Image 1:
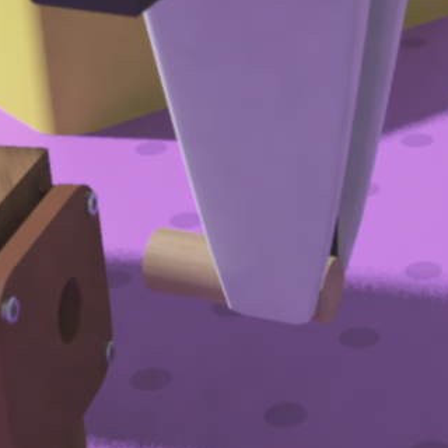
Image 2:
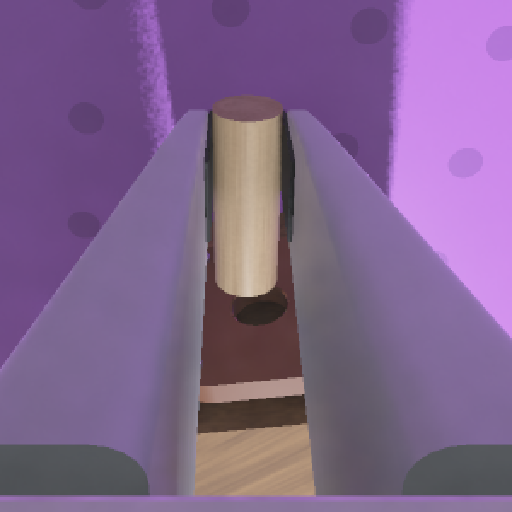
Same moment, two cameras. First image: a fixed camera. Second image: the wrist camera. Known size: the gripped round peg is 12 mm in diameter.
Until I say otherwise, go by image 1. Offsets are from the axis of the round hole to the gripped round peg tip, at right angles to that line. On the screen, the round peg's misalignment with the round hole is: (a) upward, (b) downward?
(a) upward

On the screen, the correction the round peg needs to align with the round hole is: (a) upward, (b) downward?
(b) downward

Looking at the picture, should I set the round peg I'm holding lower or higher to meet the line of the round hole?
lower

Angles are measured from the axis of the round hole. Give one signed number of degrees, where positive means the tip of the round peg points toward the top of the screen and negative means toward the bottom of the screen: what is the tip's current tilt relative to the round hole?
6

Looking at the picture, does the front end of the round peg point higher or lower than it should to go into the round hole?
higher

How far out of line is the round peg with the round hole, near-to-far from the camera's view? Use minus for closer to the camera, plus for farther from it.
-6.1 mm

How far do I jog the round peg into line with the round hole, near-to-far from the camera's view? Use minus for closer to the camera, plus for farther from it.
+6.1 mm

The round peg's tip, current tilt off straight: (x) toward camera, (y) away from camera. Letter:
y
